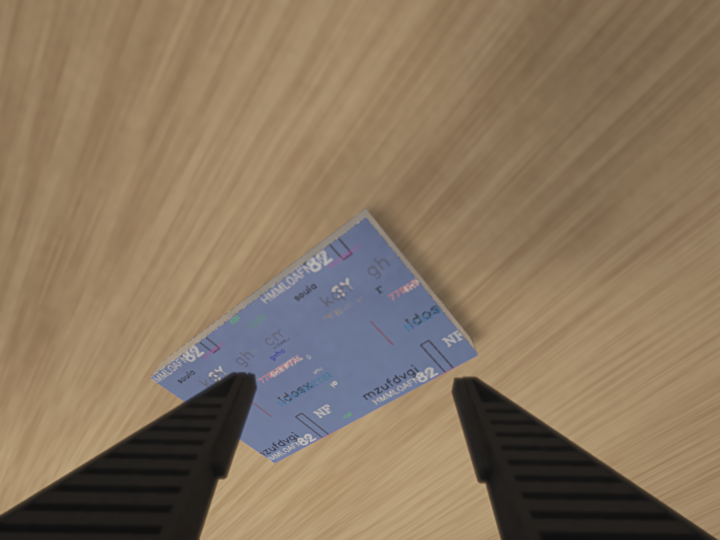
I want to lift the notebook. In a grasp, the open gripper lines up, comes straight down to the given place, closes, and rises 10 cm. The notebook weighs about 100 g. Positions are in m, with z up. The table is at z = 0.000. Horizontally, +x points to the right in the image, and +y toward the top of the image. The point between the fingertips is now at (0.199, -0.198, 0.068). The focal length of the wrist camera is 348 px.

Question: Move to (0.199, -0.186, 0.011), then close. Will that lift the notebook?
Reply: No

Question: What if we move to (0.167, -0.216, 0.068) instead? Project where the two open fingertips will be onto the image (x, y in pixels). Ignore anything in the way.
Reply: (156, 426) and (335, 429)

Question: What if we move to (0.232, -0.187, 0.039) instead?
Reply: (379, 285) and (537, 288)
